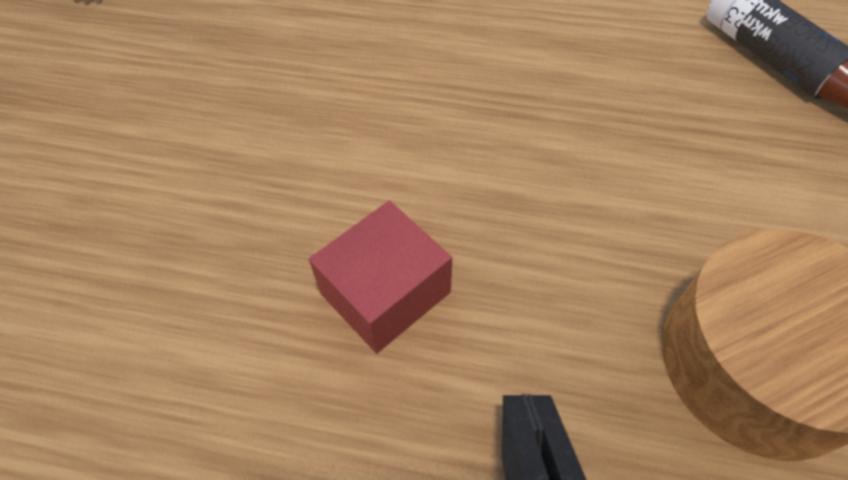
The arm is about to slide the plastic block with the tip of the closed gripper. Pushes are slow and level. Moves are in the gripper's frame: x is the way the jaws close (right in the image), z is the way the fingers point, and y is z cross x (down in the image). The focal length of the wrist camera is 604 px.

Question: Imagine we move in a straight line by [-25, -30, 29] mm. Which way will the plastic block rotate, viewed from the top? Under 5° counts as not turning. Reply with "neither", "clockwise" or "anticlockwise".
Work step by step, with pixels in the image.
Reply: The push goes from [525, 425] to [423, 275].
In the image, it goes mostly up.
The center of mass is at [383, 276]. Projected to the push's height, it's at [384, 282].
The push's line passes right of the center of mass.
Pushing up, right of the center of mass, turns it counterclockwise.
Answer: anticlockwise

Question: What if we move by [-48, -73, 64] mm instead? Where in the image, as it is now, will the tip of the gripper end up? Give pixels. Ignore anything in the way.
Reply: [357, 124]
